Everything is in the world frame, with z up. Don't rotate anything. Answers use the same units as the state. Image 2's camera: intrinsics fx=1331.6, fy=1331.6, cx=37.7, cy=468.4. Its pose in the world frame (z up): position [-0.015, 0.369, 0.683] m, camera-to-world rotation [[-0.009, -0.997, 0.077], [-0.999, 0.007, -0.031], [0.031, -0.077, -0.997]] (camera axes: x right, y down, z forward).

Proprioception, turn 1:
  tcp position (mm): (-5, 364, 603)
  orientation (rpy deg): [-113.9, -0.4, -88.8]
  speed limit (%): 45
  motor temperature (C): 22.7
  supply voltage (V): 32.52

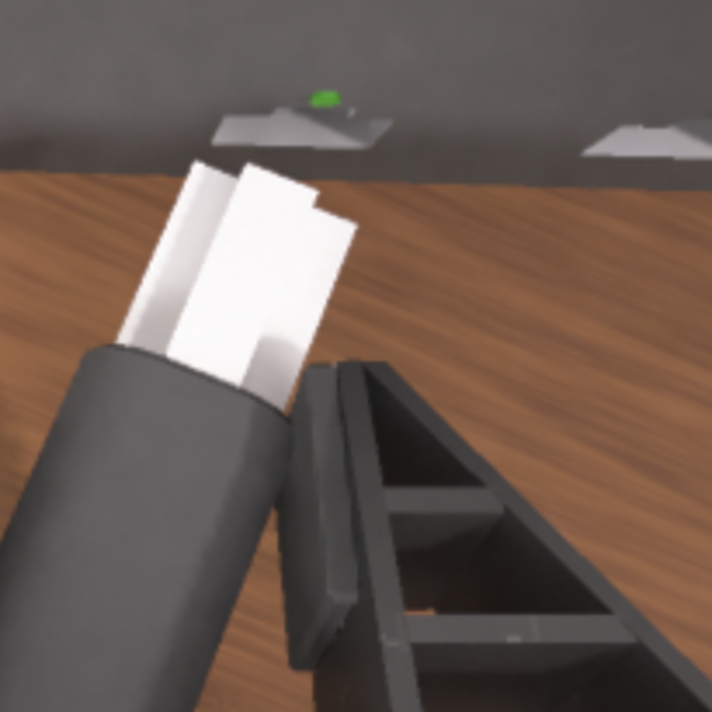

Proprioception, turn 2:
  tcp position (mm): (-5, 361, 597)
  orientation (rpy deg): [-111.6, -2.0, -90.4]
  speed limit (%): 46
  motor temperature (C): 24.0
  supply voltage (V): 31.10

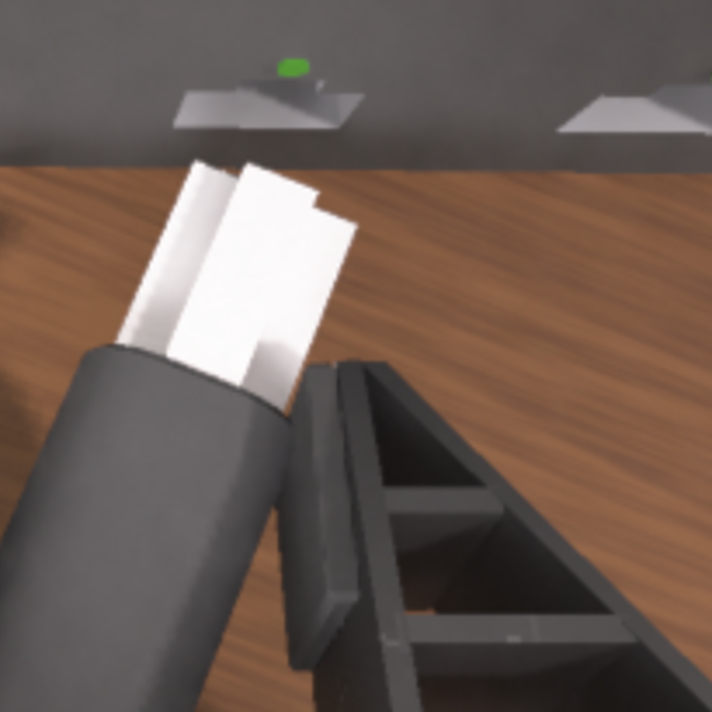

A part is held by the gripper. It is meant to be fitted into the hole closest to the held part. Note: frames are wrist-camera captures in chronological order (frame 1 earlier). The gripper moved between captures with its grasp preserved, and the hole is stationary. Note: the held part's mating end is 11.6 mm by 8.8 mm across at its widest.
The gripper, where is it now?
(-5, 361, 597)
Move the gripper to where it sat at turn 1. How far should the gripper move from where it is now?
(0, 3, 6)
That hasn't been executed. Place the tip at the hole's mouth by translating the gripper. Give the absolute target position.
(3, 361, 596)
